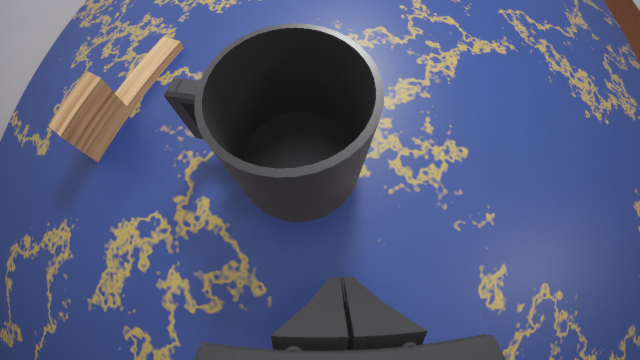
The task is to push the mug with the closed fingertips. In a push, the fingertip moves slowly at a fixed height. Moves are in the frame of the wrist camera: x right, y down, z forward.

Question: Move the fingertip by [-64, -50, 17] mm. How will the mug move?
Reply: It slides along with almost no turn.

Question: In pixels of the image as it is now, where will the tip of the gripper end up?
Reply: [212, 168]
